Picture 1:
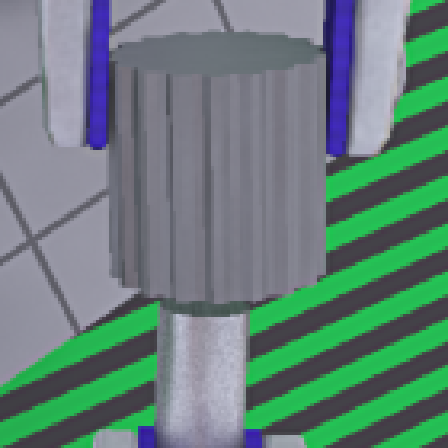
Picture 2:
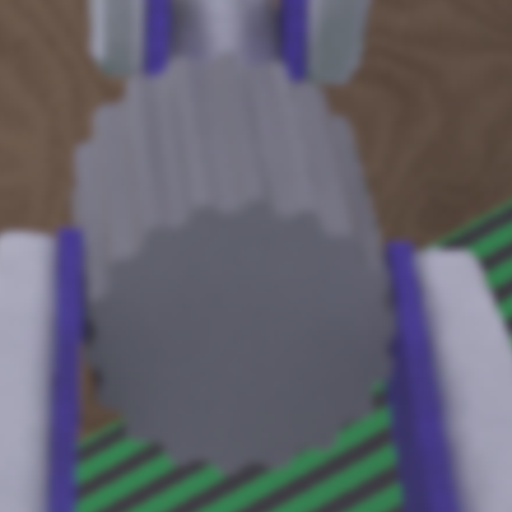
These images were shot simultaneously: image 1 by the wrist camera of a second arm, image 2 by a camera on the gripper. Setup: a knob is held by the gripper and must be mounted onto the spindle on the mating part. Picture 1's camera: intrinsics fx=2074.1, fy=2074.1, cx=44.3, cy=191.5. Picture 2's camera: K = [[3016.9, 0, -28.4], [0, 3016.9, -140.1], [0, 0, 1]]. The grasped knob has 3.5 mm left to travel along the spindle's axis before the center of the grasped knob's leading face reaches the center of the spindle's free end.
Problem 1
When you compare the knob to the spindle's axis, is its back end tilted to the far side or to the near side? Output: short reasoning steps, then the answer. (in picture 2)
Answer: If it were straight, the knob would be seen about 33° from end-on
It's seen about 29° from end-on
Its back end leans 33 - 29 = 4° to the near side, so its leading end points to the far side
So: Near side
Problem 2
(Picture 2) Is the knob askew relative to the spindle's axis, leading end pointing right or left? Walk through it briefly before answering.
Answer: Leading end at (215, 181)
10 mm back along its center line: (228, 259)
If it were straight, that would be at (219, 269)
The difference has a component of 9.7 px right
At about 16.01 px/mm, that's 9.7 / 16.01 = 0.6 mm
Its back end leans asin(0.6 / 10) = 3° that way, so its leading end points left
So: Left
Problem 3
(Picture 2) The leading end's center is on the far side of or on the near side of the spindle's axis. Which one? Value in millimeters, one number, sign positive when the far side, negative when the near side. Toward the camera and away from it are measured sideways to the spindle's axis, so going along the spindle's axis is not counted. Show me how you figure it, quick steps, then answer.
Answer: Picture 2: leading end at (215, 181), spindle at (229, 162)
Picture 1: leading end at (217, 269), spindle at (204, 305)
Let g be the gap along the axis, d the offset away from picture 2's camera, and s the offset to the right in picture 2
s ≈ -1.0 mm
In picture 2 it looks 1.2 mm out along the axis: 0.54 g + 0.84 d = 1.2
In picture 1 it looks 3.2 mm out along the axis: 0.97 g + 0.24 d - 0.04 s = 3.2
Solving: g = 3.5 mm, d = -0.8 mm
So: -0.8
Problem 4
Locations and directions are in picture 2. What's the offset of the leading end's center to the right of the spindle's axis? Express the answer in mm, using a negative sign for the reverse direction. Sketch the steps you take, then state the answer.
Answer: Leading end at (215, 181), spindle at (229, 162)
Gap along the axis ≈ 3.5 mm
Pushed straight on, it lands at (214, 152)
Its miss has a component of 14.3 px left
Scale that way ≈ 15.03 px/mm
Offset = 14.3 / 15.03 = 1.0 mm
So: -1.0
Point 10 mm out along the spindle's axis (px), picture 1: (208, 195)
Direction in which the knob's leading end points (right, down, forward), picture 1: [0.03, 0.96, 0.27]
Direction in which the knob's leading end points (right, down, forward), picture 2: [-0.01, -0.39, 0.92]
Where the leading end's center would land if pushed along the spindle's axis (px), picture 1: (216, 308)
